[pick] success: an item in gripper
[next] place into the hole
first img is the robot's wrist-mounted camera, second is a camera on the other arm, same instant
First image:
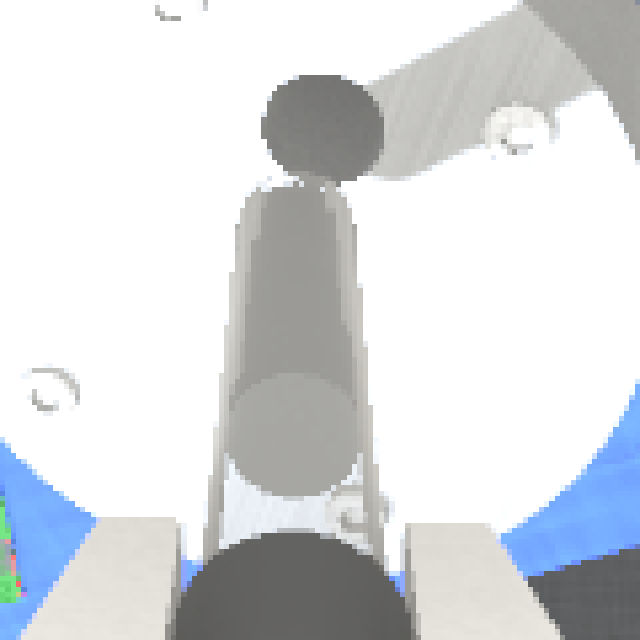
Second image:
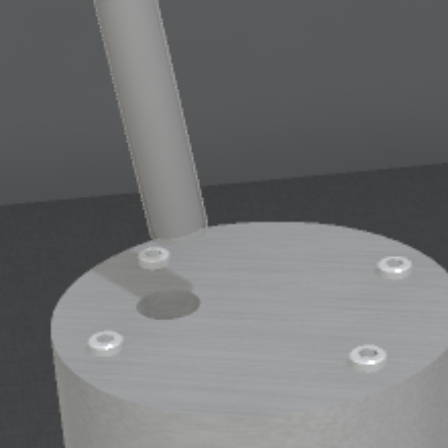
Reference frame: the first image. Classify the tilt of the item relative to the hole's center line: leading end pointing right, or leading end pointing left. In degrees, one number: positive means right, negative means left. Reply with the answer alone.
-6.6
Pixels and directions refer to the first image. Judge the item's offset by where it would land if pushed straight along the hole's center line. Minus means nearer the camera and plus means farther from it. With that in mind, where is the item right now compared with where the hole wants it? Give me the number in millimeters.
+2.8 mm
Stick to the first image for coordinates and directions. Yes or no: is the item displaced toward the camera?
No
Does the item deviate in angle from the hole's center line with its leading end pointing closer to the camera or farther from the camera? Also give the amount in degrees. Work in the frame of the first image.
11.0 degrees farther
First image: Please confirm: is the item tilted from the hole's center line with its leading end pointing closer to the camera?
no
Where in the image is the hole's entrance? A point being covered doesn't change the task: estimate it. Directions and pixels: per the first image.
[322, 129]
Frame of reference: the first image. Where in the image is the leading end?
[295, 224]
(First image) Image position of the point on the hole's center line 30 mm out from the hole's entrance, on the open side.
[253, 297]
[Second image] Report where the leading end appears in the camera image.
[180, 235]
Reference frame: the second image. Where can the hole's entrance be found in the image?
[168, 304]
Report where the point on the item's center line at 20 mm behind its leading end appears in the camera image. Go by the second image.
[152, 117]
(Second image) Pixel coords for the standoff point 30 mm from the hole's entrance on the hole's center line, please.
[154, 136]
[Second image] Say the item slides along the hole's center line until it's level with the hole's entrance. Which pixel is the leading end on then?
[185, 303]
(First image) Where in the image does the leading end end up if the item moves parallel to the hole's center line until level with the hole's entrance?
[321, 160]
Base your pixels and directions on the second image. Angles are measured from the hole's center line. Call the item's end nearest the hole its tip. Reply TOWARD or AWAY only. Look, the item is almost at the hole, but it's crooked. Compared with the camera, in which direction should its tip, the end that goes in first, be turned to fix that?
AWAY
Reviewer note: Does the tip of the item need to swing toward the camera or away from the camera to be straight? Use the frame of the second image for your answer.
The tip needs to swing 9.7° away from the camera.
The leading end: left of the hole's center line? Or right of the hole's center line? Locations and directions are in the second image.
right
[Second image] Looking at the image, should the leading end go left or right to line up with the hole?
left
